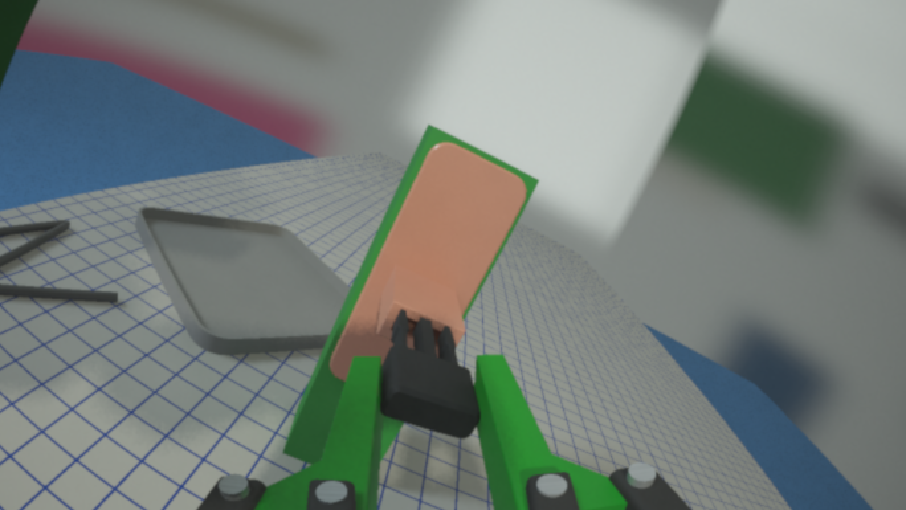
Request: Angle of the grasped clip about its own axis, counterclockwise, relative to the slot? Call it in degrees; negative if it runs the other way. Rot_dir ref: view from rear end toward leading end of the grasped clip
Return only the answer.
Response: 2
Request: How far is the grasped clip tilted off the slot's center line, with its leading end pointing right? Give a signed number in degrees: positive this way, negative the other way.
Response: -1
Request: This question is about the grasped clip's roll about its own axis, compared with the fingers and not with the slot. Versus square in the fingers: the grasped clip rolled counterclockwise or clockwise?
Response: clockwise
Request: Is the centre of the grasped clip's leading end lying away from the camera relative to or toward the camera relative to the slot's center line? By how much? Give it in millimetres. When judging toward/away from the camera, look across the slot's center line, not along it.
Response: toward, 3.8 mm
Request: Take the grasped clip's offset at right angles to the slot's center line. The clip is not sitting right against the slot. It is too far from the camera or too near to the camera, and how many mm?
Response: Too near to the camera, by 3.8 mm.
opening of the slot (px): [421, 333]
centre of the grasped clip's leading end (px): [422, 326]
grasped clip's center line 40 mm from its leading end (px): [430, 405]
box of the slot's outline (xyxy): [389, 313, 452, 352]
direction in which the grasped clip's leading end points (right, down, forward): [-0.05, -0.30, 0.95]
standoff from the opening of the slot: 2.8 mm
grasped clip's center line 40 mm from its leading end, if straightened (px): [427, 403]
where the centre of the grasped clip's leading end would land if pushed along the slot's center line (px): [421, 322]
